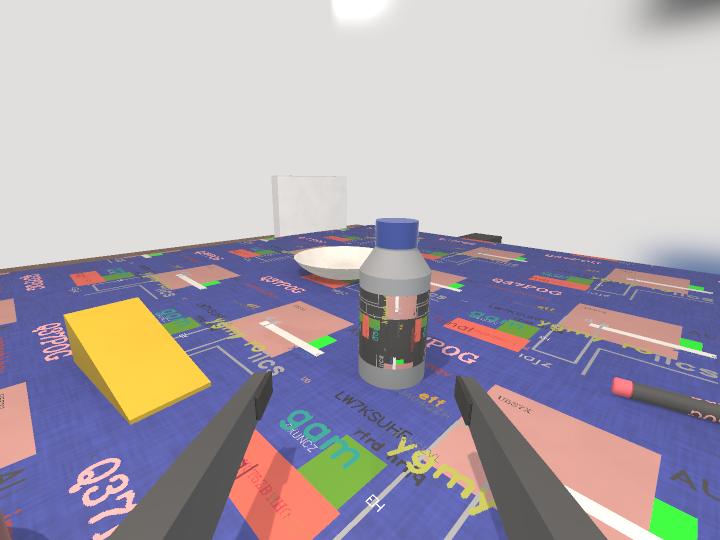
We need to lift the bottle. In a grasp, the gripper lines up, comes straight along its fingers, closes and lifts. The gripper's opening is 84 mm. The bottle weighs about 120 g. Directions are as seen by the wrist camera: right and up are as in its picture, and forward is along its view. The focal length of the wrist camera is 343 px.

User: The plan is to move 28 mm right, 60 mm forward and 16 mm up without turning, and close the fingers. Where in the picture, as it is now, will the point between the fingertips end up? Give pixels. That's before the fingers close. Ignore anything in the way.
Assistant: (406, 327)

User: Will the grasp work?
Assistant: No.

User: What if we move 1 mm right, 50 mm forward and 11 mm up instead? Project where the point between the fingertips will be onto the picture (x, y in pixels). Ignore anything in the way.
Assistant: (364, 337)

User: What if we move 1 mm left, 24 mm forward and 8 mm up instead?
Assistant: (360, 353)

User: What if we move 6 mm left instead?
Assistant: (349, 383)

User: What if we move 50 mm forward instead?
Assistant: (362, 356)
